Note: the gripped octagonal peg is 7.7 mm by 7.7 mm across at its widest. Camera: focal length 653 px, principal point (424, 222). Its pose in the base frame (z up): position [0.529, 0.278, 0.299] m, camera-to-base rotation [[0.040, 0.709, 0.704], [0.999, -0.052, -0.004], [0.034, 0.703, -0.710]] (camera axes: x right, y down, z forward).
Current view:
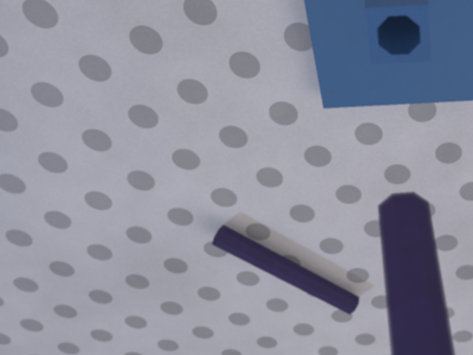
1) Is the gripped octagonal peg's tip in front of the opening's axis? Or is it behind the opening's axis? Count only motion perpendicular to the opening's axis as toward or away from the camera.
behind

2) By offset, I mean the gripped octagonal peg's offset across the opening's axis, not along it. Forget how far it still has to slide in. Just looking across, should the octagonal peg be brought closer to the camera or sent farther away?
closer
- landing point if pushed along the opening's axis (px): (401, 61)

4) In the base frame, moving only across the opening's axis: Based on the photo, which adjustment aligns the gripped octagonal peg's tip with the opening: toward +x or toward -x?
-x
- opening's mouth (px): (398, 35)

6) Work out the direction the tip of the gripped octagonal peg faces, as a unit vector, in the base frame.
[0.00, -0.08, -1.00]

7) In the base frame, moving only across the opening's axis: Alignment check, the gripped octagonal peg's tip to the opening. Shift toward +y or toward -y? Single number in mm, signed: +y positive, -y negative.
0
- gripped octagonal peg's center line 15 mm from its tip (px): (413, 286)

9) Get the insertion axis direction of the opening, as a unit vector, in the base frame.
[0.00, 0.00, -1.00]
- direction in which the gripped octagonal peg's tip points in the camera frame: [-0.11, -0.70, 0.71]
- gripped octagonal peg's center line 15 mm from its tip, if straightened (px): (404, 287)
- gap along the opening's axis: 44 mm
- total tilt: 4.5°
